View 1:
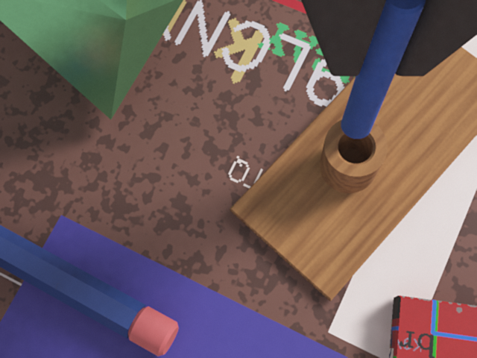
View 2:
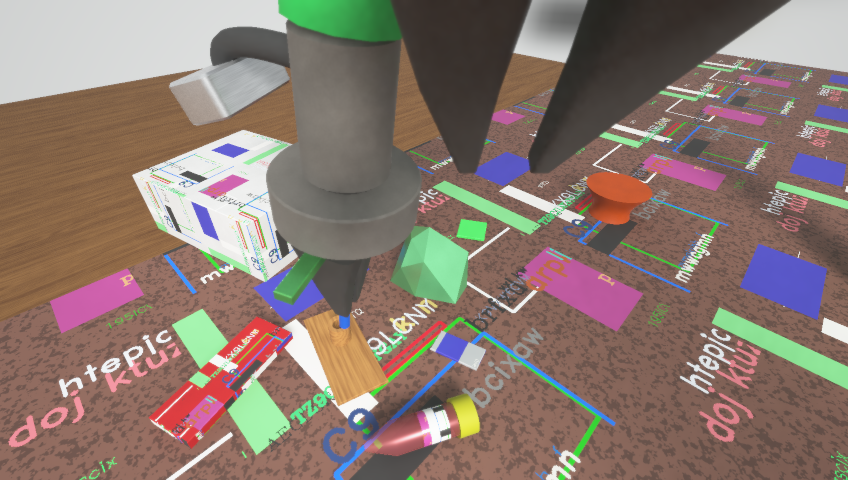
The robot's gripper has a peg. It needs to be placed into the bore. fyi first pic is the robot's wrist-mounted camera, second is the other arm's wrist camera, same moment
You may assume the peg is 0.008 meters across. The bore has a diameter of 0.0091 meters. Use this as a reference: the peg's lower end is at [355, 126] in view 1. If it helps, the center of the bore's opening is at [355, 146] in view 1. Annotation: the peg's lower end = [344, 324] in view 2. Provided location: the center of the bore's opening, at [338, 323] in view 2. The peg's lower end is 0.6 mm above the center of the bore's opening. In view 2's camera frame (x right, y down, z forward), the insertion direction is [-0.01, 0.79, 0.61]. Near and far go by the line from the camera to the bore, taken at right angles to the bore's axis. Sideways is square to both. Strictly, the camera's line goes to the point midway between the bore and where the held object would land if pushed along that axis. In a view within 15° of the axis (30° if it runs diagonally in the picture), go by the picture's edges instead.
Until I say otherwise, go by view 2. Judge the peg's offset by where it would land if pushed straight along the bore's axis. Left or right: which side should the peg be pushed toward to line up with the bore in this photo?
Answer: left
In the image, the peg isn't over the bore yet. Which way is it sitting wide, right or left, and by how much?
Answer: Right, 4.2 mm
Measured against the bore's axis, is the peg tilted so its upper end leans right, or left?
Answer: Right
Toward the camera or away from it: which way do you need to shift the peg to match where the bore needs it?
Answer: Away
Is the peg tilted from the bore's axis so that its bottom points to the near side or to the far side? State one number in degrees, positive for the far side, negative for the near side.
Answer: +7
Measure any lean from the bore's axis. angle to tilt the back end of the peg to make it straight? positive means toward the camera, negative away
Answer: -7°
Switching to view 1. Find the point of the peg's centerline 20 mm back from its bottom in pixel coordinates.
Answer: [371, 85]
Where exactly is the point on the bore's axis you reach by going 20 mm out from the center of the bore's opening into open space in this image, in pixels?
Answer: [366, 118]
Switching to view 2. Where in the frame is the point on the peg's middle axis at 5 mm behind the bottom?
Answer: [344, 321]
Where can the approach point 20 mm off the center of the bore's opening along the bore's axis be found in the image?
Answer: [335, 305]
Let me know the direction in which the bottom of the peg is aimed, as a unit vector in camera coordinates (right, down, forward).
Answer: [-0.12, 0.72, 0.68]
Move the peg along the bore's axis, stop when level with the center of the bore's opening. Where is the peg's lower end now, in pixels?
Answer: [344, 325]
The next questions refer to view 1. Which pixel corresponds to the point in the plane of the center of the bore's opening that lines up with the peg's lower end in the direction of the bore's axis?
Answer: [355, 127]
